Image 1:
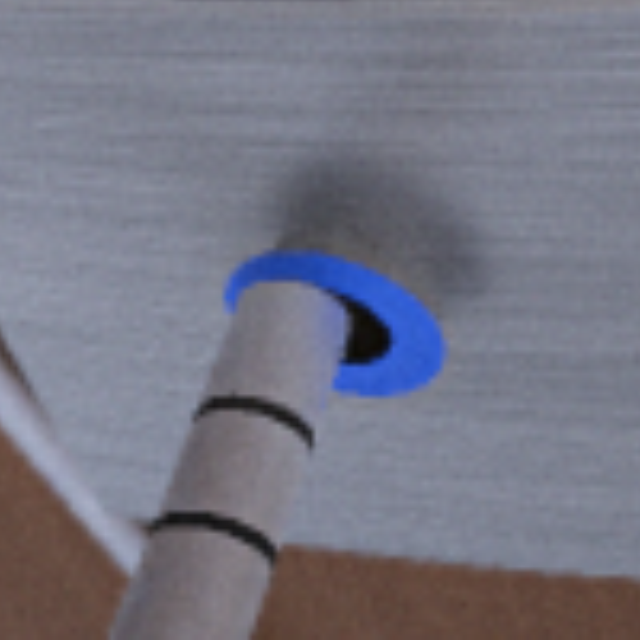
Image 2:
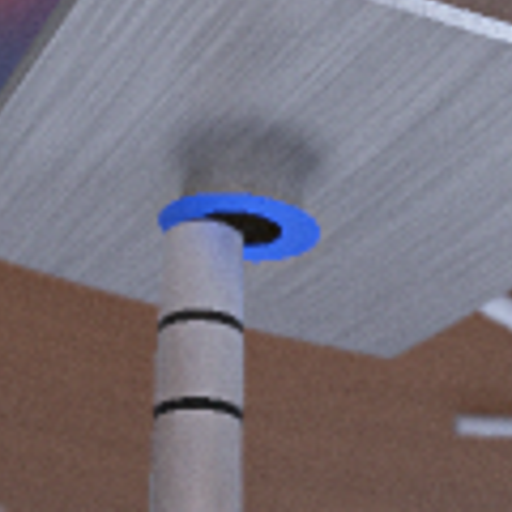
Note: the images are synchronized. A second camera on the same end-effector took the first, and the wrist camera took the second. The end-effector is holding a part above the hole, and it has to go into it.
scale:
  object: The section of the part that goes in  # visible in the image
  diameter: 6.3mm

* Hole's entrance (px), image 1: [333, 326]
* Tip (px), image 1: [297, 302]
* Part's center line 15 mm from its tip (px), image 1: [222, 520]
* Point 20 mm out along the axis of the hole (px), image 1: [183, 607]
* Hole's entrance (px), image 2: [239, 228]
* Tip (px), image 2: [203, 231]
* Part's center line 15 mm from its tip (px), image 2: [198, 395]
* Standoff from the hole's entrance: 0.0004 m
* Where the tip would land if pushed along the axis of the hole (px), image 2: [204, 226]
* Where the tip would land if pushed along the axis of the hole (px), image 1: [300, 296]

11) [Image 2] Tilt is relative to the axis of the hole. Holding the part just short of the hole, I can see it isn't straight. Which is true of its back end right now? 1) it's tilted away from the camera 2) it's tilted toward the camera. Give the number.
2

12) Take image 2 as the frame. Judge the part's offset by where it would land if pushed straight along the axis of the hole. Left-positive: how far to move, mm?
-2.8 mm

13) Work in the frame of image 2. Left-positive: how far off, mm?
2.8 mm

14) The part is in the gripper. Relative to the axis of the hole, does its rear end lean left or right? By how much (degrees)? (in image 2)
5 degrees right

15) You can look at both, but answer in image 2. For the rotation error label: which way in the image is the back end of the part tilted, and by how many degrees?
Right, 5°

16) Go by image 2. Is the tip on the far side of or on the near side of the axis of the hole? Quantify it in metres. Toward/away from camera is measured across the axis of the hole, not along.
0.0003 m to the far side

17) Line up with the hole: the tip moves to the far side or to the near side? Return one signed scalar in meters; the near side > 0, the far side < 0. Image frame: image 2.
+0.0003
